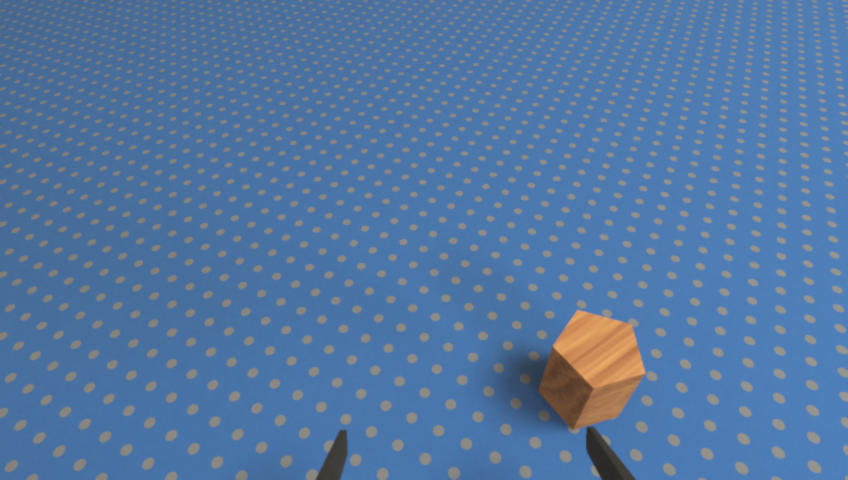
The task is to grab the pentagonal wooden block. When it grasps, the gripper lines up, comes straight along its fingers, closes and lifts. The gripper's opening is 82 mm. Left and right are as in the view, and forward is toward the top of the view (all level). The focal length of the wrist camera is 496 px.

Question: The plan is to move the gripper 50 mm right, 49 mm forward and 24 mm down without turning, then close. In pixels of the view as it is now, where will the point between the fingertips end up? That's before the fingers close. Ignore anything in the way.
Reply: (570, 347)

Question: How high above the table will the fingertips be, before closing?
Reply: 19 mm

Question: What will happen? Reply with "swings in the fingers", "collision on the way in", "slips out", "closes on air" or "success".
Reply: success
